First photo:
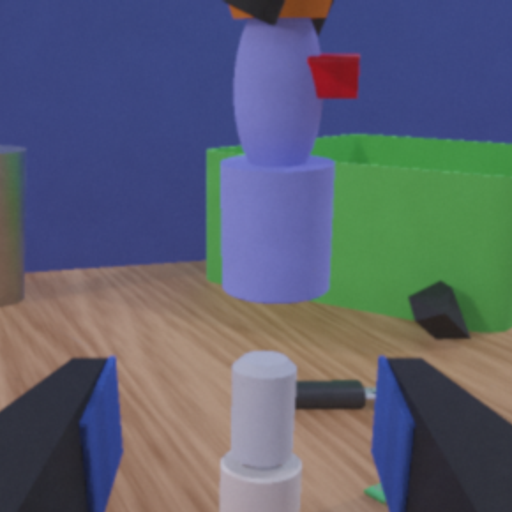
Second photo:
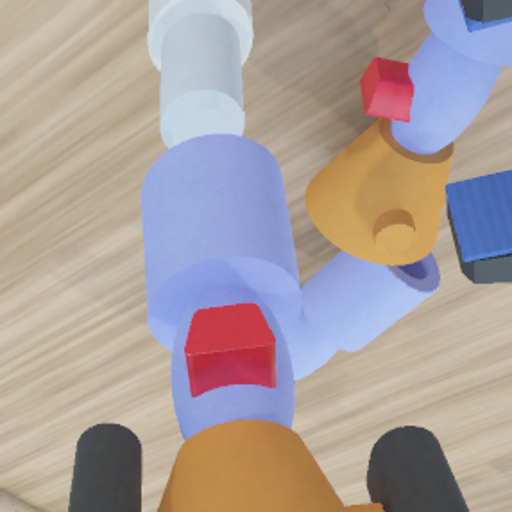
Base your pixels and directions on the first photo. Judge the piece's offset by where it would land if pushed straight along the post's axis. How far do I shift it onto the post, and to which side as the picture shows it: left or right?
1.7 mm to the left
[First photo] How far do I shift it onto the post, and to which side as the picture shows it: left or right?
1.7 mm to the left
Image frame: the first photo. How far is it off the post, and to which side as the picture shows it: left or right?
1.7 mm to the right
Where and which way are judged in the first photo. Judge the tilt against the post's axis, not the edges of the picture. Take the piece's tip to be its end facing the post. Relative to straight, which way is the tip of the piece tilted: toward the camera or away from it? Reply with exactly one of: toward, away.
away
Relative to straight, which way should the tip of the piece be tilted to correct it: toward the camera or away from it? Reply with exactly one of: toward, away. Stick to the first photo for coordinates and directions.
toward
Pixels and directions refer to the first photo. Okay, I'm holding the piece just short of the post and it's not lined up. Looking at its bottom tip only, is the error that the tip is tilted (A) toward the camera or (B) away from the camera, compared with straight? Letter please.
B
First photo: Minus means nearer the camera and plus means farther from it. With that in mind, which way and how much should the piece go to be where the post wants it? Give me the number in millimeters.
+1.4 mm
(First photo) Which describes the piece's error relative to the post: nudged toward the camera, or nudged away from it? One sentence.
It's nudged toward the camera.
